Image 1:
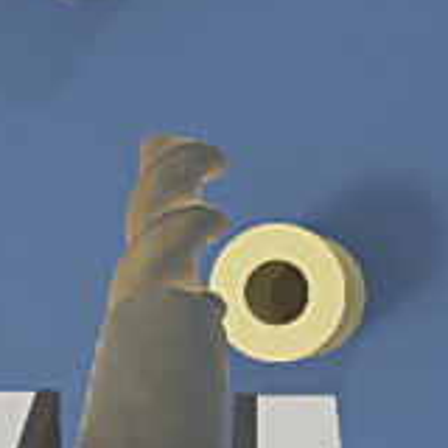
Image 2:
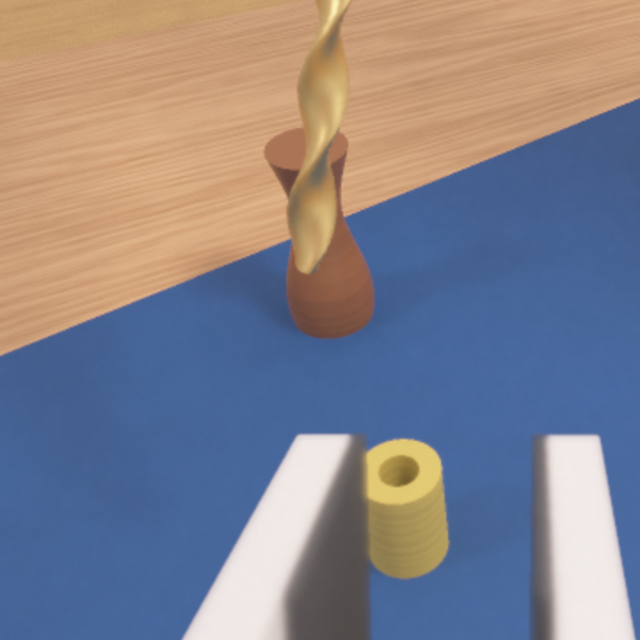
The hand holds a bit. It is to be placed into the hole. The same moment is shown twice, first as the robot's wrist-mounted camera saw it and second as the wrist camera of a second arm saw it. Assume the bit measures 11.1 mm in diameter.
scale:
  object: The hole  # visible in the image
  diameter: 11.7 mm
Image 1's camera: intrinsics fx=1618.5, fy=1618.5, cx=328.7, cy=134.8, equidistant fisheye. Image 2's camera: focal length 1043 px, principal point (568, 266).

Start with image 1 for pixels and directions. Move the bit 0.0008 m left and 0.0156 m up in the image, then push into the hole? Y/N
No. That move goes the wrong way. Swing the bit's rear end 10 degrees left and 19 degrees up in the image, pivoting on its leading end. Move the bit 0.0008 m left and 0.0156 m down in the image. Then slide it straight in.
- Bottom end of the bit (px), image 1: (183, 157)
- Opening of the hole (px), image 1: (276, 292)
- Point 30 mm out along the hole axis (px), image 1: (246, 289)
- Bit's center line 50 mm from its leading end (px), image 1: (170, 280)
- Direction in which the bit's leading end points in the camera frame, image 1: [-0.06, -0.22, 0.97]
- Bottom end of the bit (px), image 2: (306, 265)
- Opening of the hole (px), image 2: (398, 470)
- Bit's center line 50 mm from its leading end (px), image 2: (327, 46)
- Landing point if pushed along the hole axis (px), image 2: (348, 495)
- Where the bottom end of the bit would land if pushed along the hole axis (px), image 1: (281, 203)
